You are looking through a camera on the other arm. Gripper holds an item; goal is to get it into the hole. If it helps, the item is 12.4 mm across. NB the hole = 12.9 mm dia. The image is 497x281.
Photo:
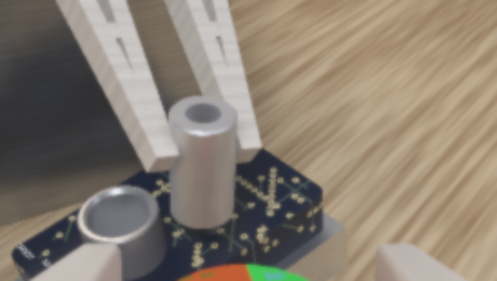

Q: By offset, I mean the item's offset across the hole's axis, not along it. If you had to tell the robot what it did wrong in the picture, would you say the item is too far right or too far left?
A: I'd say it's too far right.

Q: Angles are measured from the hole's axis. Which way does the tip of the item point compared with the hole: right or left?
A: Left

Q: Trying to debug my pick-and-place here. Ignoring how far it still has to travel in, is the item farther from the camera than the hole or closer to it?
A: Closer

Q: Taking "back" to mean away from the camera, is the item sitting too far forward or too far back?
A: too far forward

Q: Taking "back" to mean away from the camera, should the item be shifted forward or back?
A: back

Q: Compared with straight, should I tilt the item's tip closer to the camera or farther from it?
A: Farther from the camera.

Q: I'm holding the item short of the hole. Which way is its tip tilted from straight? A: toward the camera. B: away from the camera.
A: A
